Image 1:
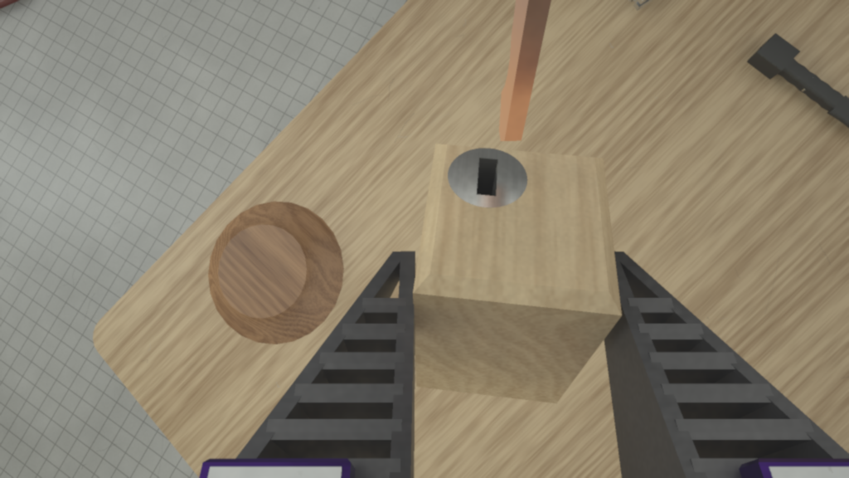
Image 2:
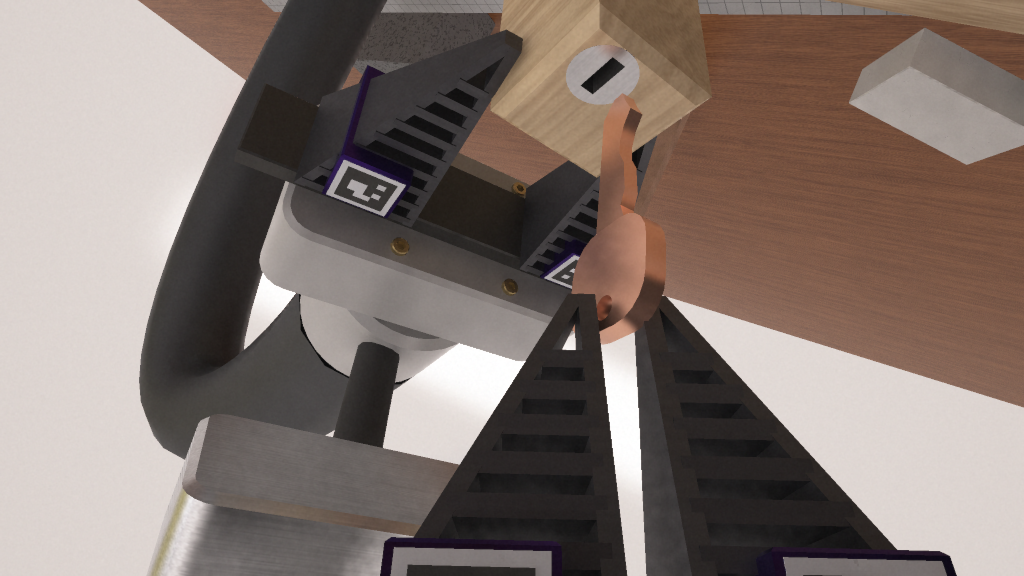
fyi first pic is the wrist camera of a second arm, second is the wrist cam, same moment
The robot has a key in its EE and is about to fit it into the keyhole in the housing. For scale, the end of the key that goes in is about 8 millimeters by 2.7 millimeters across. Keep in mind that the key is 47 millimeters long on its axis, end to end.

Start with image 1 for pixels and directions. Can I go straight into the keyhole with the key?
Not yet. Swing the key's tail end 4° away from the viewer, pivoting on its tip. Turn it 8° clockwise, as seen from its tail end. Shift the key 2.2 mm to the left and 3.2 mm toward the viewer. Then push it straight in.
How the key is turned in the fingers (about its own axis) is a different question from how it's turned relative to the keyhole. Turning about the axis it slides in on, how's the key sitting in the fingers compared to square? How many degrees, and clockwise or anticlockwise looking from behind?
29 degrees clockwise
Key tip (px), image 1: (507, 135)
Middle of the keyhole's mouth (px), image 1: (487, 176)
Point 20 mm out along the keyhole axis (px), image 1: (502, 81)
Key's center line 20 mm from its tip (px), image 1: (526, 29)
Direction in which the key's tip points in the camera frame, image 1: [0.02, 0.51, 0.86]
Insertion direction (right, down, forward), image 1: [0.00, 0.57, 0.82]
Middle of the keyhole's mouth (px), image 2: (602, 76)
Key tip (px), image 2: (623, 100)
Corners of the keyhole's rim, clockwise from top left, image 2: (580, 85), (612, 56), (625, 66), (592, 94)
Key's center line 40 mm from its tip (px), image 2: (614, 290)
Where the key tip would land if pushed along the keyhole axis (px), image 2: (622, 73)
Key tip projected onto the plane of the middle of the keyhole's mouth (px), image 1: (502, 165)
